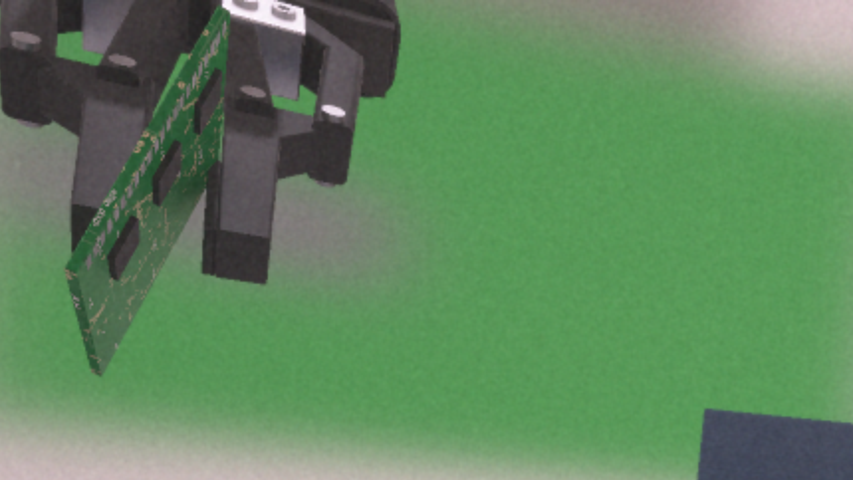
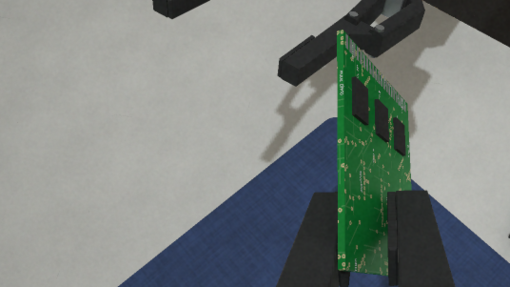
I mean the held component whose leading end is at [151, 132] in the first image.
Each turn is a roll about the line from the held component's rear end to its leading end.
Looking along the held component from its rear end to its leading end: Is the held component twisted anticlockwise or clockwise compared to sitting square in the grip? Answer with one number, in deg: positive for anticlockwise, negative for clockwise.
20
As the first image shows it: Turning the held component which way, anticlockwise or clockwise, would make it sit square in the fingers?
Anticlockwise
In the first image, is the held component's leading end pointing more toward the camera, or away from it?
Toward
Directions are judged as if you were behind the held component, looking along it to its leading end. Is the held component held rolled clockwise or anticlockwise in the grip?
Anticlockwise
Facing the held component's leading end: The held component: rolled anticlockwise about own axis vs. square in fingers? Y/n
No
